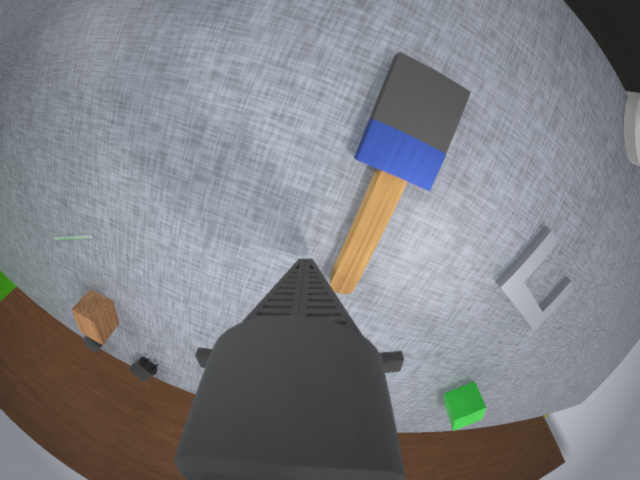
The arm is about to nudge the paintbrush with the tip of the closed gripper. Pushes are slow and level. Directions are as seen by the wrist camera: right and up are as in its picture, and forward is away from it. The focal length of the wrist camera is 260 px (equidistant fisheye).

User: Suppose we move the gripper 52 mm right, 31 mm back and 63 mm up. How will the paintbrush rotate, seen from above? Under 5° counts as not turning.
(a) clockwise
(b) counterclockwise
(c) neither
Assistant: c
